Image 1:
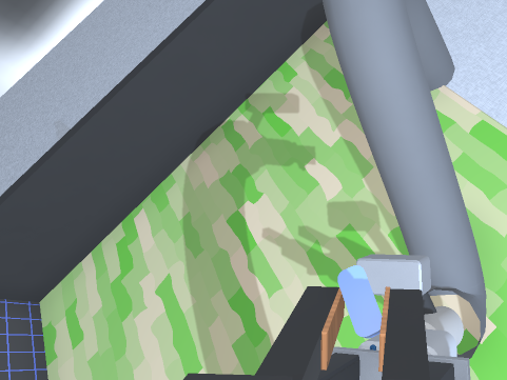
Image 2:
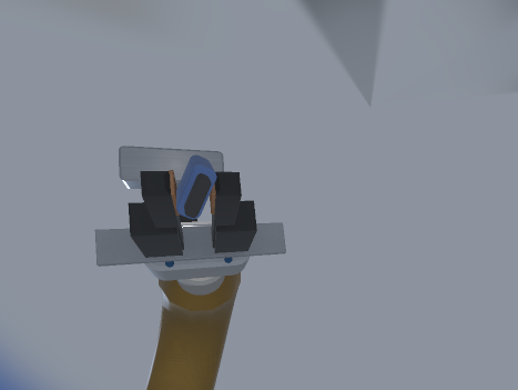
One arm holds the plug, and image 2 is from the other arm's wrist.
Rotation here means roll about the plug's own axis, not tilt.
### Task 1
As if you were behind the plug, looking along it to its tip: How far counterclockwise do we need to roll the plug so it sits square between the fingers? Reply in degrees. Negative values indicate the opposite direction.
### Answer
-25.4
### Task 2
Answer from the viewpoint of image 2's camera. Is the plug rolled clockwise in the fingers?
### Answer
yes
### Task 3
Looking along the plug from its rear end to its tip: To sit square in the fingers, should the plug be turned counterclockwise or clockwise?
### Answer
clockwise
